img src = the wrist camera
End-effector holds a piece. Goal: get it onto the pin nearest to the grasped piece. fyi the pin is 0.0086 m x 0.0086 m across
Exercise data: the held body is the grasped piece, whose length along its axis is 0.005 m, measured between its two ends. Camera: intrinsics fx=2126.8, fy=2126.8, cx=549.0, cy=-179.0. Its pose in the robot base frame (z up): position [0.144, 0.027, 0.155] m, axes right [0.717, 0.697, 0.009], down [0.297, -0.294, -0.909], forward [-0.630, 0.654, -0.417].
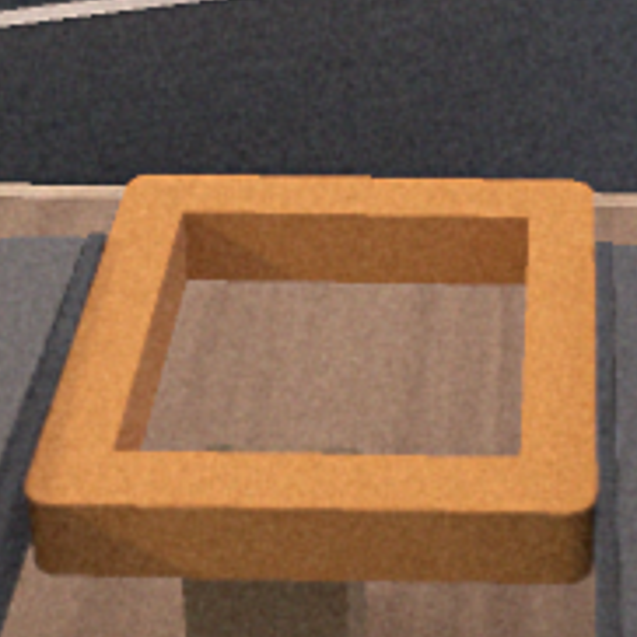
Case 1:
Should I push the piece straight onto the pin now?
Yes. It's lined up and straight, so push it straight on.
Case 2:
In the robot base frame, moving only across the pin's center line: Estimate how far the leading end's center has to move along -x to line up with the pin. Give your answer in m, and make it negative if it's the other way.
0.000
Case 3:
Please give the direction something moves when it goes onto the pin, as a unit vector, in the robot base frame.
[0.00, 0.00, -1.00]
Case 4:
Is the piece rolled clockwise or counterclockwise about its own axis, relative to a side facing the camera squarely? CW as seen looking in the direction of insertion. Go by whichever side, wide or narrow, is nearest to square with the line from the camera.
clockwise
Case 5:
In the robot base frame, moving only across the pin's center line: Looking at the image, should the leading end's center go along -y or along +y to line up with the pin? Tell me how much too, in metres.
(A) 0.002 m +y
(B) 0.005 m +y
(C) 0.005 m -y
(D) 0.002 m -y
C
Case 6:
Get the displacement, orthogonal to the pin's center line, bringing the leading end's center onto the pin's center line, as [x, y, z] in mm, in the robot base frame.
[-0.1, -4.7, 0.0]
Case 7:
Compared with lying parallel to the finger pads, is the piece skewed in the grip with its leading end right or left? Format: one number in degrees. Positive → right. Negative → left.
0
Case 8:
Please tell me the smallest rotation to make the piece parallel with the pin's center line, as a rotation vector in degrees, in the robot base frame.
[0, 0, 0]
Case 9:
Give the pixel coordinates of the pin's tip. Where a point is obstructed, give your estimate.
(272, 476)
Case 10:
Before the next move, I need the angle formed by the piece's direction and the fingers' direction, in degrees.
90 degrees
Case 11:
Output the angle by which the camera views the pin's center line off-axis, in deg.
49 degrees
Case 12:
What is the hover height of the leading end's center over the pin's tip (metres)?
0.003 m
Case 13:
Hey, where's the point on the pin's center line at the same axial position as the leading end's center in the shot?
(269, 437)
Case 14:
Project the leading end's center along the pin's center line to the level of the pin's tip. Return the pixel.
(341, 434)
